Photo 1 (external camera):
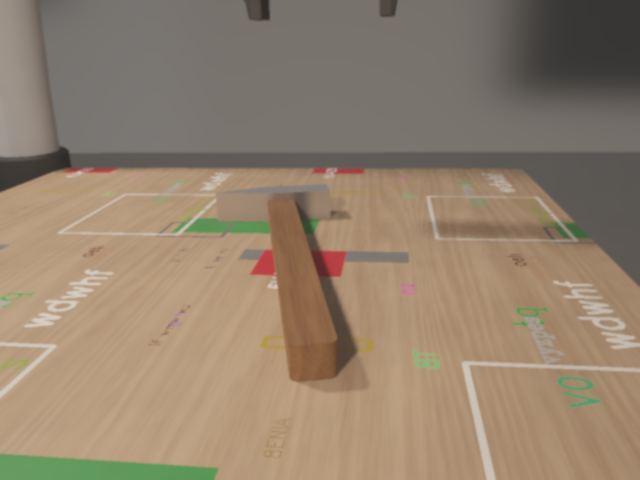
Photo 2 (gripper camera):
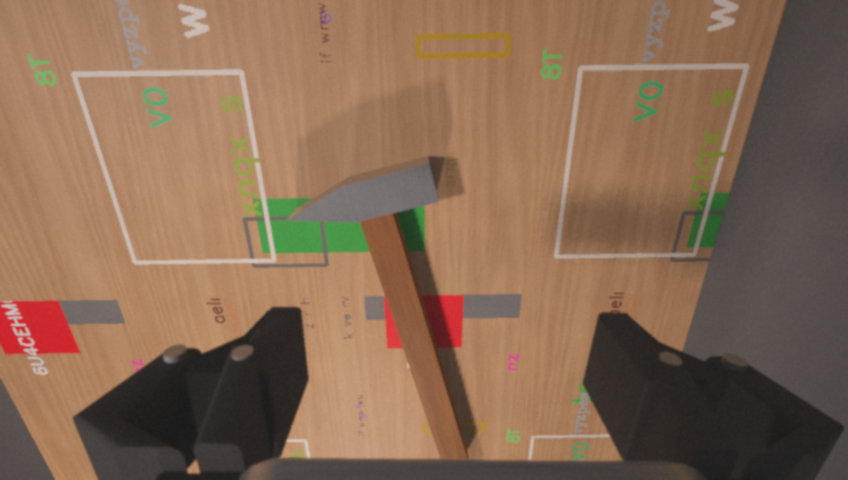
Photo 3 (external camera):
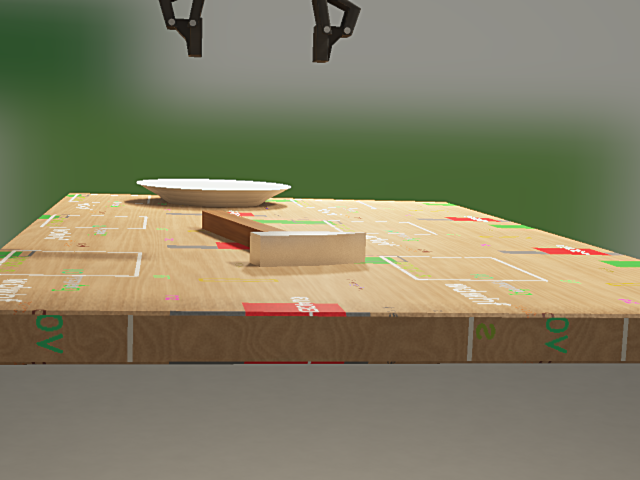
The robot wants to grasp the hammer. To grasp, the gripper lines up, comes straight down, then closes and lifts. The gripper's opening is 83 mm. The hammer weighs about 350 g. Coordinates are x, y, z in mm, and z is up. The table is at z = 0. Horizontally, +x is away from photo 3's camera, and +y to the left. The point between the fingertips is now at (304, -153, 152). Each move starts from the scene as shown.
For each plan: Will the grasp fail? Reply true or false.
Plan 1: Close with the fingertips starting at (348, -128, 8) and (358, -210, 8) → false
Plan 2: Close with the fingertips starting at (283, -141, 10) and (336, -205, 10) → false
